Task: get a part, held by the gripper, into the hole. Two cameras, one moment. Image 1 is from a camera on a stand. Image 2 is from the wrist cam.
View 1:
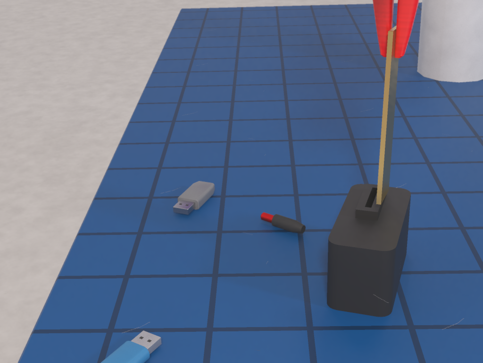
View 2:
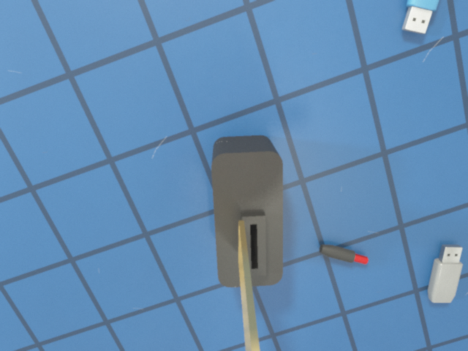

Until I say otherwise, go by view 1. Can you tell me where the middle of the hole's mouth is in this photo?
(371, 197)

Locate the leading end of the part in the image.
(382, 197)

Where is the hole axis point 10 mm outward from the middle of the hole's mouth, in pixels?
(372, 181)

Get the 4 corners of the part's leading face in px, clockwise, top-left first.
(384, 190), (388, 190), (380, 204), (376, 204)

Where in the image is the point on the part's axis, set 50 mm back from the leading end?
(388, 112)

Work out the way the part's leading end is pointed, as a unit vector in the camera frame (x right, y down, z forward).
[0.00, 0.95, 0.32]

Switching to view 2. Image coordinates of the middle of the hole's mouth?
(254, 247)

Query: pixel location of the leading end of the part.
(241, 241)

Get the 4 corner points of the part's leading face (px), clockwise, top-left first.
(238, 220), (243, 220), (243, 261), (238, 261)

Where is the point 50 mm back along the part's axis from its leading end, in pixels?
(248, 313)

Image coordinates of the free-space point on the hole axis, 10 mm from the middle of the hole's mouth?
(255, 256)

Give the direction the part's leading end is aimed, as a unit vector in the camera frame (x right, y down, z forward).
[-0.04, -0.41, 0.91]

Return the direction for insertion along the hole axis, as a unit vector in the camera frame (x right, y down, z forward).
[-0.03, -0.30, 0.95]

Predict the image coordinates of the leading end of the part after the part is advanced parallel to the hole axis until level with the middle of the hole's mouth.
(240, 238)

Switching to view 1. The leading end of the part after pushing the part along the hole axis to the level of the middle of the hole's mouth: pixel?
(382, 202)

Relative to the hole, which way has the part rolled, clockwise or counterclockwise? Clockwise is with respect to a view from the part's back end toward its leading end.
Clockwise

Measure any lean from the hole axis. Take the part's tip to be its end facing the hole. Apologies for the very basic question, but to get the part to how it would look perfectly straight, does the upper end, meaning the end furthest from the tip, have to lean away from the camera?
No

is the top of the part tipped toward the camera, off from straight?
no

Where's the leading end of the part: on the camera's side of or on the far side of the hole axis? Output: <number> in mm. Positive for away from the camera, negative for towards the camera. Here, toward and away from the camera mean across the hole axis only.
-6

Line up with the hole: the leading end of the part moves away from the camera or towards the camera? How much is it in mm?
Away, 6 mm
